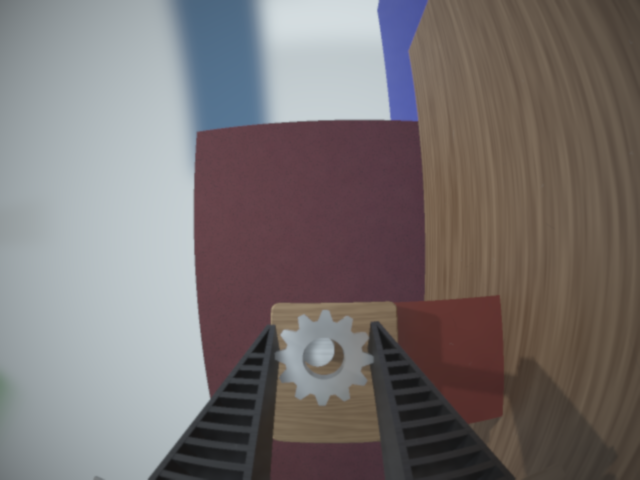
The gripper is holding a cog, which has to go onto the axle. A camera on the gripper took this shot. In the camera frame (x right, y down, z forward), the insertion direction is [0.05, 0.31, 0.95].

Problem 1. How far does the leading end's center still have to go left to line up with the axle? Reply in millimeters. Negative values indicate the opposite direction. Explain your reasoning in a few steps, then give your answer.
Leading end at [324, 355], axle at [317, 350]
Gap along the axis ≈ 2.6 mm
Pushed straight on, it lands at [324, 355]
Its miss has a component of 6.9 px right
Scale that way ≈ 2.53 px/mm
Offset = 6.9 / 2.53 = 2.7 mm
Answer: 2.7
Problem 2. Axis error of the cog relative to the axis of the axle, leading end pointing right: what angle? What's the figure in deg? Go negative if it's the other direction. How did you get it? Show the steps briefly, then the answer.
Leading end at [324, 355]
10 mm back along its center line: [323, 359]
If it were straight, that would be at [322, 358]
The difference has a component of 1.1 px right
At about 2.84 px/mm, that's 1.1 / 2.84 = 0.4 mm
Its rear end leans asin(0.4 / 10) = 2° that way, so its leading end points left
Answer: -2
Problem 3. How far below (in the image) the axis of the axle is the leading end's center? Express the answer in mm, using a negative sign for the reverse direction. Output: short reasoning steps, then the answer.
Leading end at [324, 355], axle at [317, 350]
Gap along the axis ≈ 2.6 mm
Pushed straight on, it lands at [324, 355]
Its miss has a component of 5.3 px down in the image
Scale that way ≈ 2.46 px/mm
Offset = 5.3 / 2.46 = 2.2 mm
Answer: 2.2
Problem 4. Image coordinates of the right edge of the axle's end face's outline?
[334, 350]
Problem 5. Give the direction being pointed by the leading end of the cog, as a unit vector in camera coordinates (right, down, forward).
[0.02, 0.28, 0.96]
